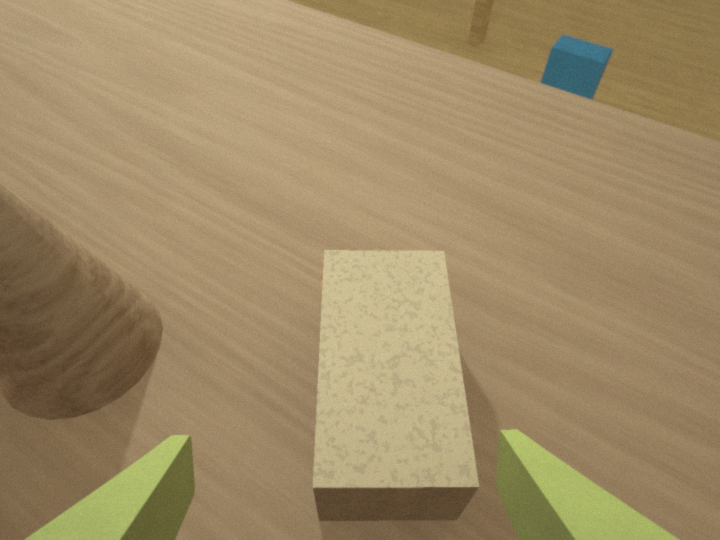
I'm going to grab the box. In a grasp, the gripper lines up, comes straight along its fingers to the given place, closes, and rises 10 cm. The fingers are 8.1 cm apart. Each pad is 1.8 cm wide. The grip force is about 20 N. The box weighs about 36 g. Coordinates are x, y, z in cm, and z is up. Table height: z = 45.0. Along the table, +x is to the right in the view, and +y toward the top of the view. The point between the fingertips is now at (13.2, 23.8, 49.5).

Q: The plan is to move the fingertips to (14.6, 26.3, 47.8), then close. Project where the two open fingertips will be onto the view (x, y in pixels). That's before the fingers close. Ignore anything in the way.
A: (264, 401) and (513, 397)

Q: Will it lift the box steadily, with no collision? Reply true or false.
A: true

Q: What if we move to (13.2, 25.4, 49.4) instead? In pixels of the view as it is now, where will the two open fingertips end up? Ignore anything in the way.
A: (205, 408) and (486, 403)

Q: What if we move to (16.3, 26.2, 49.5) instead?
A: (315, 381) and (586, 378)
